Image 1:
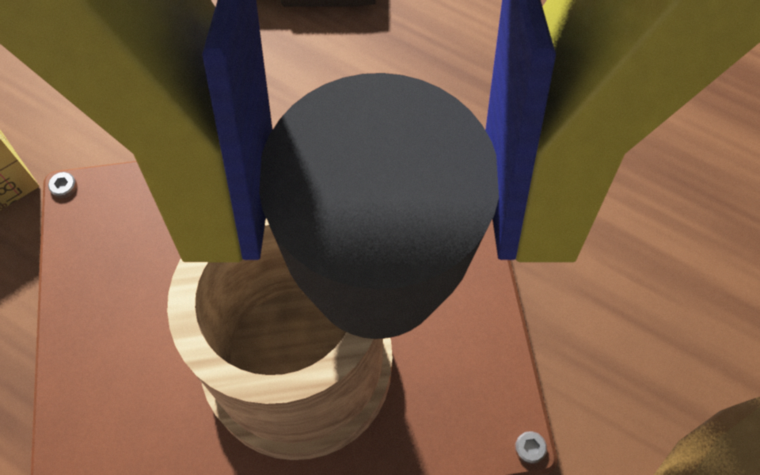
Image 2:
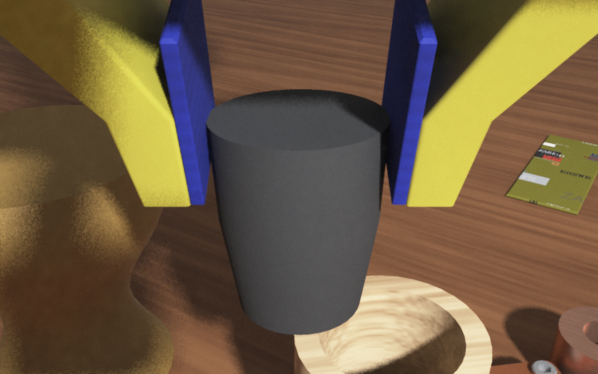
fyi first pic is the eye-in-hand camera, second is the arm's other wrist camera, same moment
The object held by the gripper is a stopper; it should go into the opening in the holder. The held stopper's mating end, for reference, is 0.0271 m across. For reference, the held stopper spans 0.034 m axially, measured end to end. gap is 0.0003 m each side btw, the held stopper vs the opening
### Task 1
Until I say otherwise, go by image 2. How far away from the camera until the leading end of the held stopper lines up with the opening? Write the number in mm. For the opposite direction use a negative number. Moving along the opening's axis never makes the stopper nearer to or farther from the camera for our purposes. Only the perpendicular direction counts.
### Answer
2.1
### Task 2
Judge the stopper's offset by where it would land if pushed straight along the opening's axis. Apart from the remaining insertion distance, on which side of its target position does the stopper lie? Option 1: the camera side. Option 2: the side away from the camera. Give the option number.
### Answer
1
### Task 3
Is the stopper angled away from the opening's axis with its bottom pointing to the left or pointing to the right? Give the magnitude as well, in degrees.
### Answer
right, 1 deg
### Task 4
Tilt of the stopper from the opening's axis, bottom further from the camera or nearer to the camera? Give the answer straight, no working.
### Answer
nearer
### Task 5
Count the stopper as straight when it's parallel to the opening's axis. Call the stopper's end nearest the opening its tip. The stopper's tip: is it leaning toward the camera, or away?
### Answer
toward
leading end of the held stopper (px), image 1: x=377, y=273
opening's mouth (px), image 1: x=275, y=296
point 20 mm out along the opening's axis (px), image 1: x=259, y=248
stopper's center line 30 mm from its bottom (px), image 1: x=378, y=190
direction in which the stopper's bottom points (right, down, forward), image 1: [-0.01, 0.38, 0.92]
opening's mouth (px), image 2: x=391, y=334
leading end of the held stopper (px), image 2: x=300, y=295
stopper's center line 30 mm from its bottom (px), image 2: x=298, y=141
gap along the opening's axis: 9.6 mm
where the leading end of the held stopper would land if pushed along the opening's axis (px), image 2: x=300, y=335
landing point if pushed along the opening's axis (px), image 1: x=377, y=294
